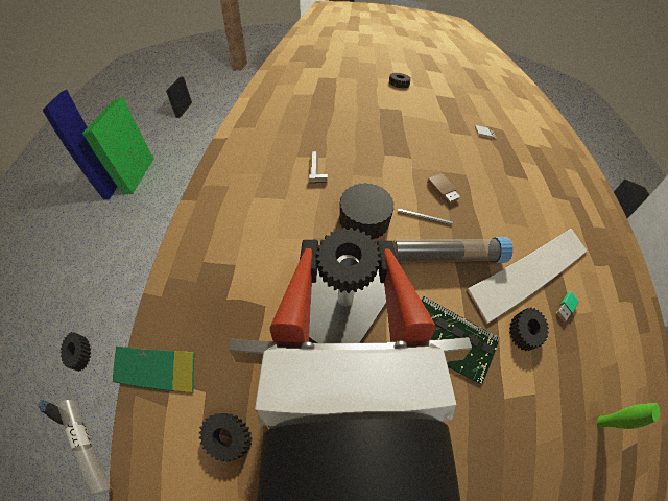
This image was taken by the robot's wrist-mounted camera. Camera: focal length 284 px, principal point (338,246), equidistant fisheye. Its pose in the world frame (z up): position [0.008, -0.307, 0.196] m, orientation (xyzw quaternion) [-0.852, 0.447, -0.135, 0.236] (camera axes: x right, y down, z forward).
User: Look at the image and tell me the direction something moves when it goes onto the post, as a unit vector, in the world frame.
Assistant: [0.00, 0.00, -1.00]

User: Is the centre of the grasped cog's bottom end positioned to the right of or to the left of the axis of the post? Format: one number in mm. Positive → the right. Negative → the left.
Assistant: -0.9

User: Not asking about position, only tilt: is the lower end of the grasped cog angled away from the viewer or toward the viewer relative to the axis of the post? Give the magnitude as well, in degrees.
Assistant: 0.0°

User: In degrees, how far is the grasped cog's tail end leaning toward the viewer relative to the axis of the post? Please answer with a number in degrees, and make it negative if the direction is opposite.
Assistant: 0.0

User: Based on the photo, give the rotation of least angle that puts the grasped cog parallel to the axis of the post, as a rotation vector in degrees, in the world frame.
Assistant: [0, 0, 0]

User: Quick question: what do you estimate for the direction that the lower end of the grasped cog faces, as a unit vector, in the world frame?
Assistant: [0.00, 0.00, -1.00]

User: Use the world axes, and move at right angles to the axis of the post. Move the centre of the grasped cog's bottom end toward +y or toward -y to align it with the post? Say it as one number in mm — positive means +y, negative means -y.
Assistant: -0.7

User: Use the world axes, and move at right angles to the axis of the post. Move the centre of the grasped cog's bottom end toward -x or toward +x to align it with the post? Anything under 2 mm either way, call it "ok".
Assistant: ok

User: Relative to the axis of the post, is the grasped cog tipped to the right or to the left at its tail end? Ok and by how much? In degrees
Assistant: left, 0.2°

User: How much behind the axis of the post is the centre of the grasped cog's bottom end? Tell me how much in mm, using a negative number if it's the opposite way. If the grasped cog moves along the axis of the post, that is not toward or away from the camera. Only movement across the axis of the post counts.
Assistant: -0.3

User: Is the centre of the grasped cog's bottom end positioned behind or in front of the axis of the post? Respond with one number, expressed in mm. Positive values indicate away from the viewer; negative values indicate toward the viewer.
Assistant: -0.3

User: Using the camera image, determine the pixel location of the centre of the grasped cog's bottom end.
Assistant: (347,265)

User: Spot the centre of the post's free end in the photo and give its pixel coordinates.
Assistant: (349,266)

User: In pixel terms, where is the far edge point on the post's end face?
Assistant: (350,257)

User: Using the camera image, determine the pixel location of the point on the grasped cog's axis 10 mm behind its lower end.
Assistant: (348,256)

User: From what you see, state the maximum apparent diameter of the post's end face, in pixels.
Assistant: 20 px

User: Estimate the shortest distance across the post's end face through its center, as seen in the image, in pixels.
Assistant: 18 px

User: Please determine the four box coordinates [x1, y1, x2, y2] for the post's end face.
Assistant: [339, 257, 359, 275]

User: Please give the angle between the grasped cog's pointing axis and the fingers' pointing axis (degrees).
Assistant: 70.3°

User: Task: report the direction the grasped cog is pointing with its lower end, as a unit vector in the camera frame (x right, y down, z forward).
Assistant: [-0.01, 0.52, 0.85]

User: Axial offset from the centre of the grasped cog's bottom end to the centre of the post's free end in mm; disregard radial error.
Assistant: 1.4 mm

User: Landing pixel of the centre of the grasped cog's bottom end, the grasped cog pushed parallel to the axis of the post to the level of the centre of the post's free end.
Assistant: (347,266)
